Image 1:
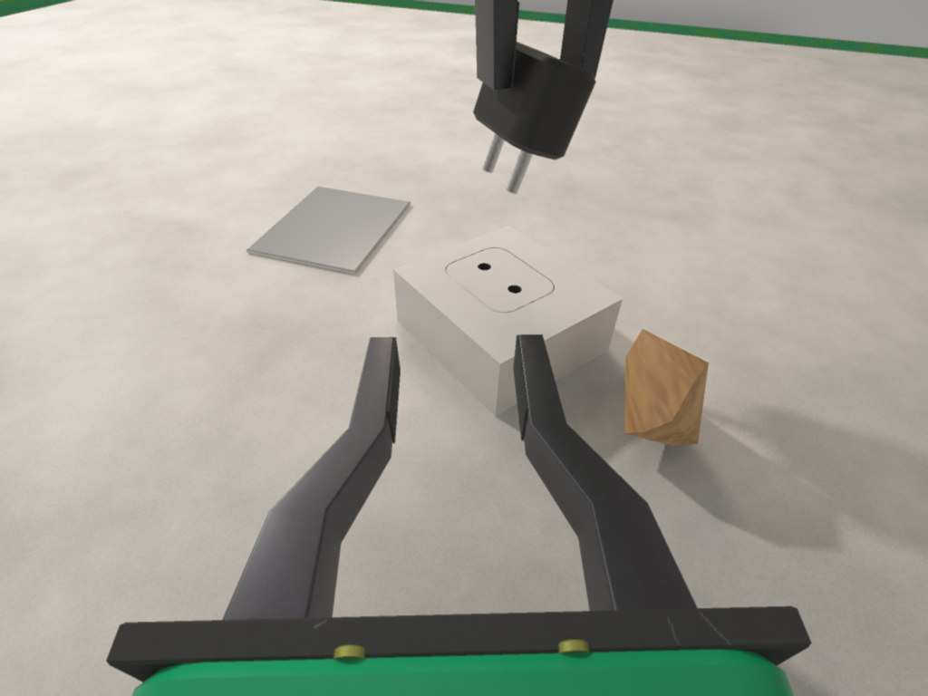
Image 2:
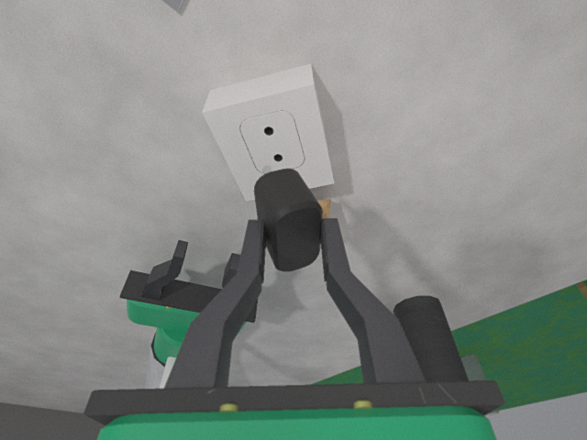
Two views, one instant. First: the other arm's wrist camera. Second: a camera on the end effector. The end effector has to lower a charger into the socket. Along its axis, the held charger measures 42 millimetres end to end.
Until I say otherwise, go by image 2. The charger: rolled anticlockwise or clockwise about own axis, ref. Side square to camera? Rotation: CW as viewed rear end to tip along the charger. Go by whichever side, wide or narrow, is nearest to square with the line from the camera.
Clockwise
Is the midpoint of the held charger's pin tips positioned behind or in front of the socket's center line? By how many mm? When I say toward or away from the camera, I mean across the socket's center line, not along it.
3 mm in front
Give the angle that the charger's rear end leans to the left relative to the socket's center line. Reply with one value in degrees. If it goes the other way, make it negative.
-20
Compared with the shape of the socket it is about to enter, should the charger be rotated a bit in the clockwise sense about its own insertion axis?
No
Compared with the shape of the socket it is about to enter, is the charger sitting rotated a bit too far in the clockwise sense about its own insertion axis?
Yes
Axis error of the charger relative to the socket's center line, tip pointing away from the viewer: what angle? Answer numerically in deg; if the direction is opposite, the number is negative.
4
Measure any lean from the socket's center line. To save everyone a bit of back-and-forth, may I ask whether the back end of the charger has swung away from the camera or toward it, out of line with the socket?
Toward
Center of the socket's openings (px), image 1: [499, 277]
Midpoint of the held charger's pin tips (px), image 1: [498, 181]
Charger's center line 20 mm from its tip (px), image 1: [520, 124]
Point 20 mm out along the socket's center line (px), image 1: [502, 234]
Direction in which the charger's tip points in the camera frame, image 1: [-0.33, 0.80, 0.51]
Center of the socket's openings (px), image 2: [273, 145]
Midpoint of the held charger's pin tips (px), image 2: [267, 184]
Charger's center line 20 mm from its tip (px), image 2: [281, 209]
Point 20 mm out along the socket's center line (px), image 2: [272, 165]
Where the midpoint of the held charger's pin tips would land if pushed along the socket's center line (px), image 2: [270, 140]
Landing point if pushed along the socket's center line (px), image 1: [492, 274]
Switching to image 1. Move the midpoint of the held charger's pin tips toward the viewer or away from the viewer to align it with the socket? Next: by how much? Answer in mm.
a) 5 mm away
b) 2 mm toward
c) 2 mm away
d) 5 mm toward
b
